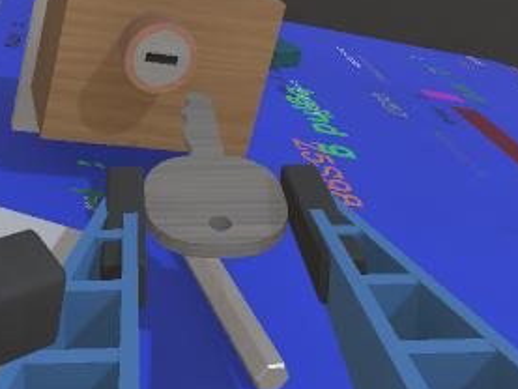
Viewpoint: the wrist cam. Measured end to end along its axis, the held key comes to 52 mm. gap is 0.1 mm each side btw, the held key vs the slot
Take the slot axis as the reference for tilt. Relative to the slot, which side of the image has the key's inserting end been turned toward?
Right
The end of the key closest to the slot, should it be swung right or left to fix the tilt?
It should be swung left.
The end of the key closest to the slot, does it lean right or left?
It leans right.
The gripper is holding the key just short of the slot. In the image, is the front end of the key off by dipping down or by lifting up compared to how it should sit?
up
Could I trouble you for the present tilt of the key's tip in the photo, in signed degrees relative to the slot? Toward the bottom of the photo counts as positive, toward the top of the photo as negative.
-6°
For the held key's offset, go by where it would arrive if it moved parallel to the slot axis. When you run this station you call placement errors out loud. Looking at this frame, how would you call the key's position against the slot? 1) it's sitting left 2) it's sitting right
2
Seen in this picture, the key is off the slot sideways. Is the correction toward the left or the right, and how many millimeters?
Toward the left, 7 mm
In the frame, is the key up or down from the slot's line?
It's down from the line in the frame.
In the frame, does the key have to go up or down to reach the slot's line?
It has to go up in the frame.
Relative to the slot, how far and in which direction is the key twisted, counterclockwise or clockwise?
It's twisted 12° counterclockwise.
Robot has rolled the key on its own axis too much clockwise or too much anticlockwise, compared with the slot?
anticlockwise
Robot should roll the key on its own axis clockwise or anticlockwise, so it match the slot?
clockwise
